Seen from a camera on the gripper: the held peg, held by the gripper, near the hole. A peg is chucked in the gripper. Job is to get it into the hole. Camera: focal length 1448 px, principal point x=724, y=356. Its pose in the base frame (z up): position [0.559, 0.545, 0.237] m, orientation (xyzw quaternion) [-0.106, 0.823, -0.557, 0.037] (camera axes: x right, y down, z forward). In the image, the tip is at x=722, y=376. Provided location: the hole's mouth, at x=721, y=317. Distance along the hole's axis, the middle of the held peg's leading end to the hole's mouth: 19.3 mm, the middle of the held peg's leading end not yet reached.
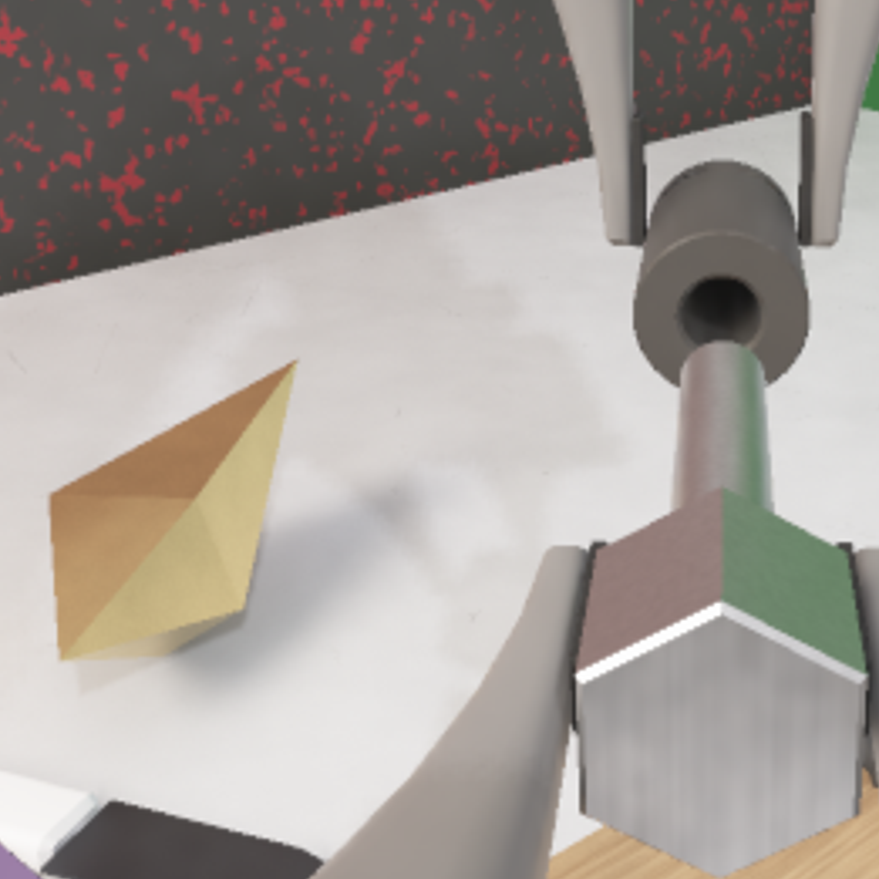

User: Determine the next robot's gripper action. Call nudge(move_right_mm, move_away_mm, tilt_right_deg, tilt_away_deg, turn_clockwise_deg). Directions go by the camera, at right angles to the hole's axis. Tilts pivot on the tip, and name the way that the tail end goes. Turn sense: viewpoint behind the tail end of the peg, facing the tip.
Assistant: nudge(-0.2, -0.1, 0, 0, 0)

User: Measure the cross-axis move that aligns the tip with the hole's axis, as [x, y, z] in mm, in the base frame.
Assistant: [0.2, 0.0, 0.1]

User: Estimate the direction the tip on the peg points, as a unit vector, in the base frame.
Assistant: [0.21, -0.98, -0.03]

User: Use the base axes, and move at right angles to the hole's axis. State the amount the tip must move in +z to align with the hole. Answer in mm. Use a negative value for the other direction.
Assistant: 0.1

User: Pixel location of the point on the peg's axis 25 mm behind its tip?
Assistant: x=722, y=477

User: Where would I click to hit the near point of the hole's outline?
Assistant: x=721, y=279

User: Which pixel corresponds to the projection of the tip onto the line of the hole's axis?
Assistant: x=721, y=376

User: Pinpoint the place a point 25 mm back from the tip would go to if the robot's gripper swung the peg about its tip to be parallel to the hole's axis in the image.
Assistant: x=722, y=477

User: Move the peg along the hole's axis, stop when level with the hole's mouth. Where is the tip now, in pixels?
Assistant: x=723, y=318
